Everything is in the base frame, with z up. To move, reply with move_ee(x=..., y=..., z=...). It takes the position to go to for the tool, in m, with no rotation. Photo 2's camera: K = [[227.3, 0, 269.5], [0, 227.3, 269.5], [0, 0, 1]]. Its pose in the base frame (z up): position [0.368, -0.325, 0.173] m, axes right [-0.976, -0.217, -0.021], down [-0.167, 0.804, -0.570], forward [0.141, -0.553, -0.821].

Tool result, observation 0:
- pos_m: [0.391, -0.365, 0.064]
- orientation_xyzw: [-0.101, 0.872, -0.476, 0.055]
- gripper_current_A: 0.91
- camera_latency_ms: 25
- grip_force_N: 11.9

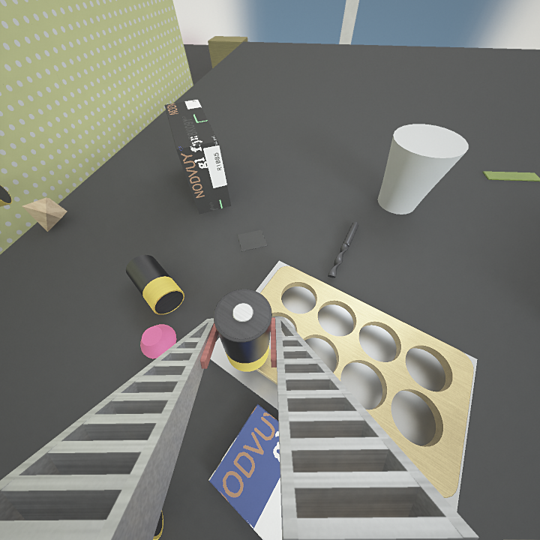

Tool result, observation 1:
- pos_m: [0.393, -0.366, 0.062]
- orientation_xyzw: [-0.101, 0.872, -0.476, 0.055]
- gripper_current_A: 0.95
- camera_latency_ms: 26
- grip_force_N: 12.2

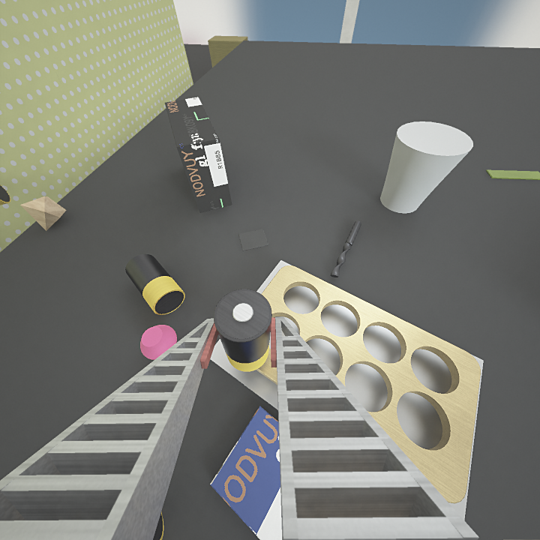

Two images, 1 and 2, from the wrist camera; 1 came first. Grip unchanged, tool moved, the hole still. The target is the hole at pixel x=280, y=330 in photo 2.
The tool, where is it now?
[0.393, -0.366, 0.062]
